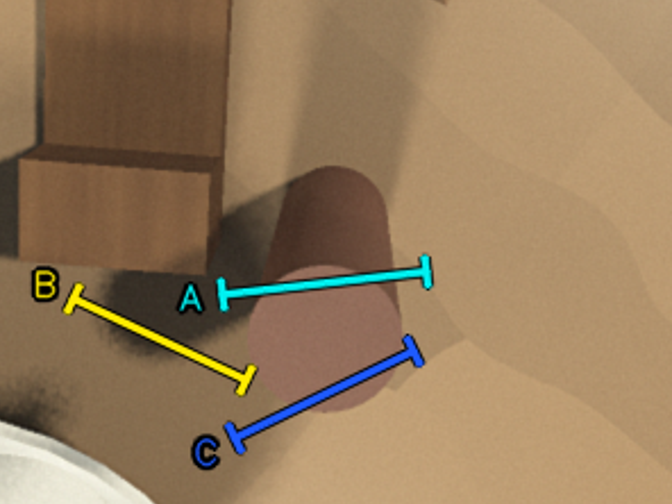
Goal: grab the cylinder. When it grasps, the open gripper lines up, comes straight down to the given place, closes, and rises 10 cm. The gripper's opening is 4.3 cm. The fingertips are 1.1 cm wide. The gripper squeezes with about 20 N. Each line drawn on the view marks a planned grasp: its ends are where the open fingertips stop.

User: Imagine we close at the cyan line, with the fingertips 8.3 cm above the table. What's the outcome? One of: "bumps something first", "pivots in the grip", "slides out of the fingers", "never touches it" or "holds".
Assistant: holds
